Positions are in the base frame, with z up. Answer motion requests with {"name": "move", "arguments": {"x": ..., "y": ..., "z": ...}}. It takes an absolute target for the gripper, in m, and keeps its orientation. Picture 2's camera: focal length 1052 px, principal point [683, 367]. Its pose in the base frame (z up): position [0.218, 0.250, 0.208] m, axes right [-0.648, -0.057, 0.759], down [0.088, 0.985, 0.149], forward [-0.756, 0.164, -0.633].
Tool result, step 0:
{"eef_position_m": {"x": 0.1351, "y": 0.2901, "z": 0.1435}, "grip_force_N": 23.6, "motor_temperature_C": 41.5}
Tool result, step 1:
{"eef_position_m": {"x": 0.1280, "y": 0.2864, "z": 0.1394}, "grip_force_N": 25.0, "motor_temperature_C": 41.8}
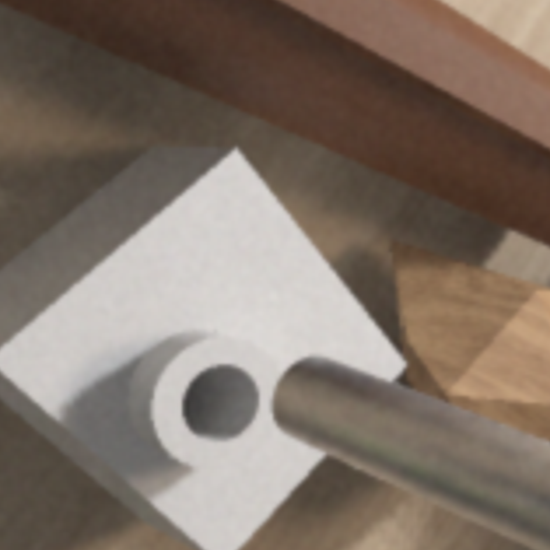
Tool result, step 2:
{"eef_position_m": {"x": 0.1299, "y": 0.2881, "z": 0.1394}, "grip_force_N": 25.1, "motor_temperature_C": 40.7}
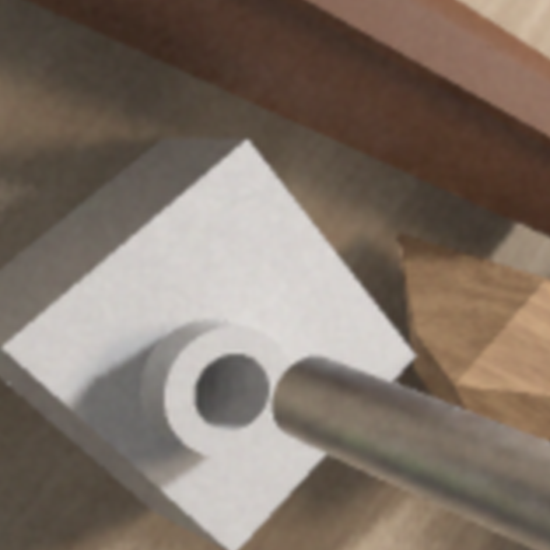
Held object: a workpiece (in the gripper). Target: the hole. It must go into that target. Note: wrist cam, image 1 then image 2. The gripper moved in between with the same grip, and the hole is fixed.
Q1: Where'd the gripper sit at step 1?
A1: {"x": 0.1280, "y": 0.2864, "z": 0.1394}
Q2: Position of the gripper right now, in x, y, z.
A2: {"x": 0.1299, "y": 0.2881, "z": 0.1394}
